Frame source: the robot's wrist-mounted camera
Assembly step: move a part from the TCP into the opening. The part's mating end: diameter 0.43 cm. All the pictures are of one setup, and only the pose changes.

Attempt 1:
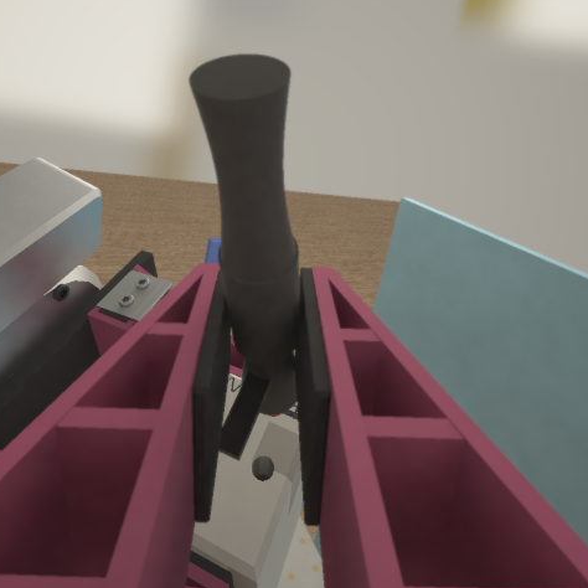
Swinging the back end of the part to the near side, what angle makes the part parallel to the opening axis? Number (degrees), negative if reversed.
-7.4
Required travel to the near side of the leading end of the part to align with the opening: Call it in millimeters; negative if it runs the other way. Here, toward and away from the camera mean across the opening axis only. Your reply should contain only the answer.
-1.3

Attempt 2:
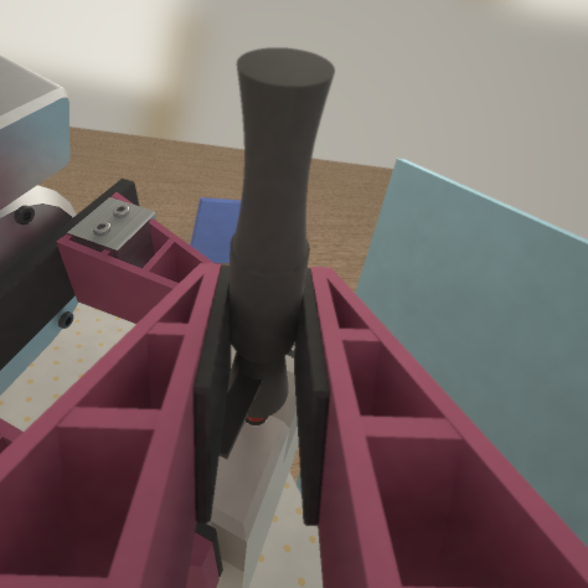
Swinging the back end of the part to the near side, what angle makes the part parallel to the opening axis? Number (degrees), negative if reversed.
0.0
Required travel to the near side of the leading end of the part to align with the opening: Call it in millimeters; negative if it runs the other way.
0.0

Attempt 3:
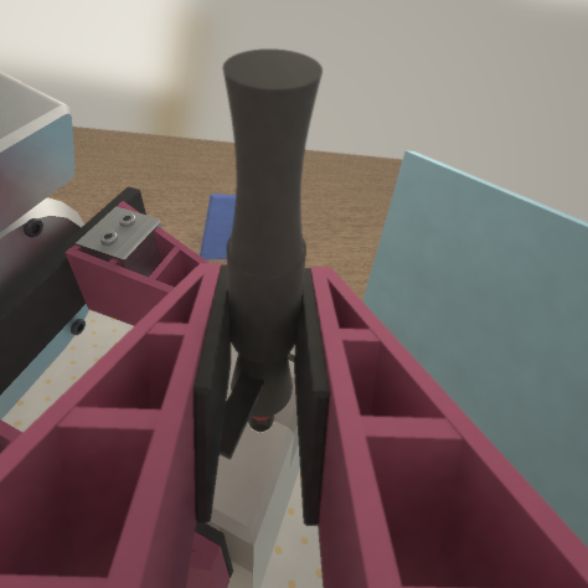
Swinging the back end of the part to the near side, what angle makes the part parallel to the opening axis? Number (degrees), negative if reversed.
0.0
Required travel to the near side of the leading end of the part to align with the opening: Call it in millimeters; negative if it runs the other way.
0.0

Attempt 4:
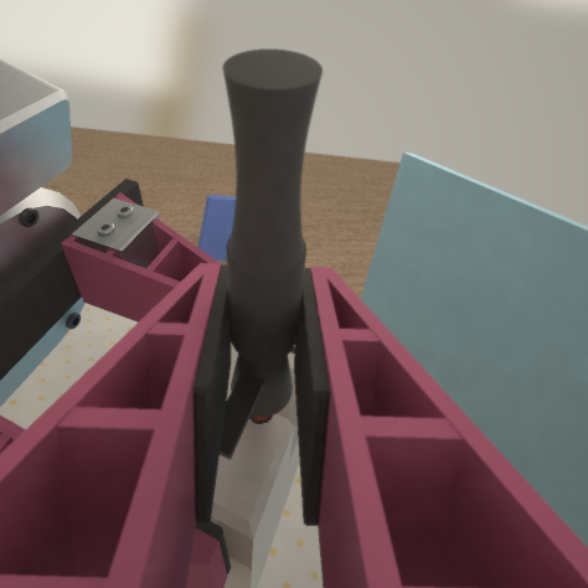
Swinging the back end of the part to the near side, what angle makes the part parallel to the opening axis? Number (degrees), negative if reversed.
-0.3
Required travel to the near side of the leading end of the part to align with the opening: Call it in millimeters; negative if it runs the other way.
0.1

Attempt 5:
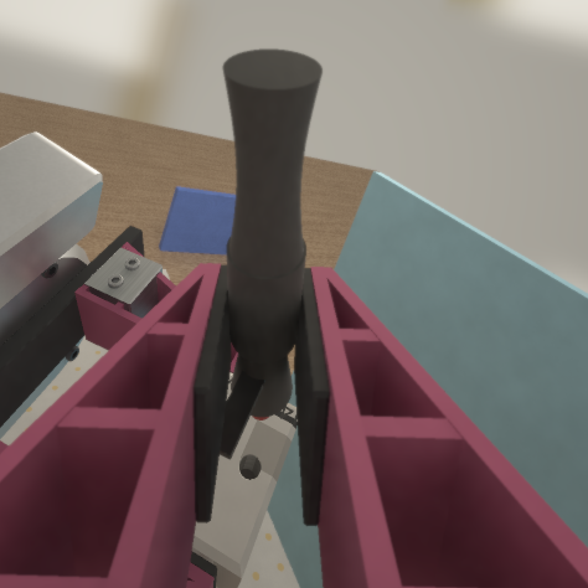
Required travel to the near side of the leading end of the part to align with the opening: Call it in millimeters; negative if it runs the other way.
-1.6

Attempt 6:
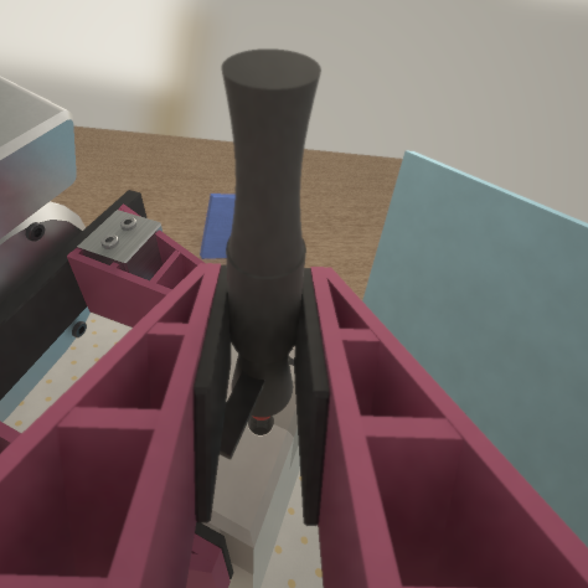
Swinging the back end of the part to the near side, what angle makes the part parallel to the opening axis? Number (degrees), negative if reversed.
0.1
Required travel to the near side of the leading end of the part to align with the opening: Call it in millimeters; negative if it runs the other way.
-0.1

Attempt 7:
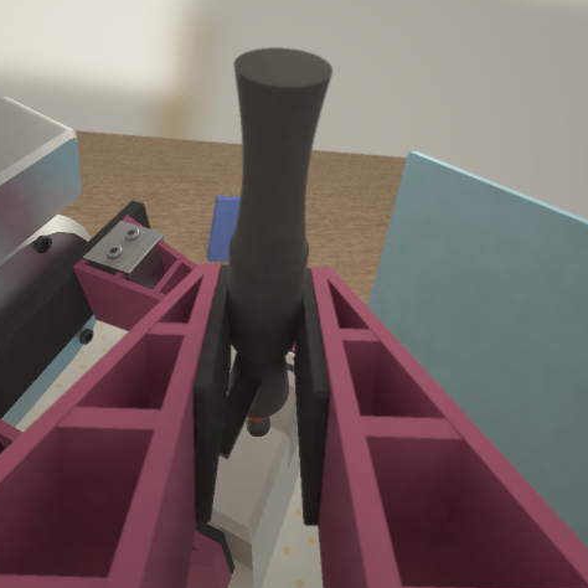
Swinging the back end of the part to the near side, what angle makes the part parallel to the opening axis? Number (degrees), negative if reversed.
0.4
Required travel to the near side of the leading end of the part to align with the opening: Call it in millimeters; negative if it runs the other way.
-2.1

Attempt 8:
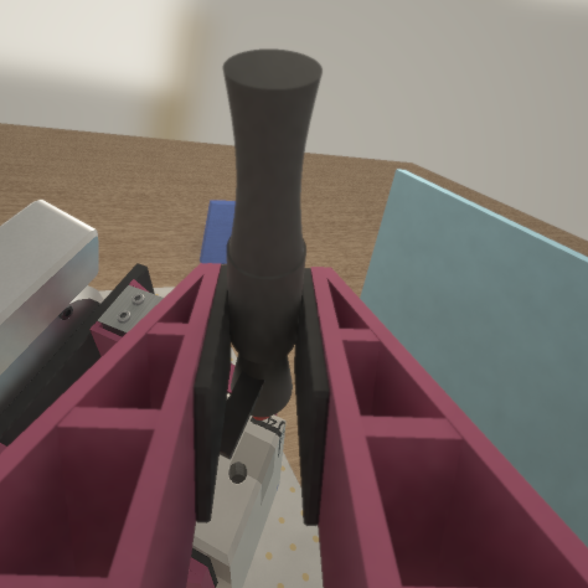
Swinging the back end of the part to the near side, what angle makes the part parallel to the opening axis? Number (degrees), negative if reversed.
0.0
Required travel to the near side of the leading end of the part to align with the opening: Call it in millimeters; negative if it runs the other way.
-7.4
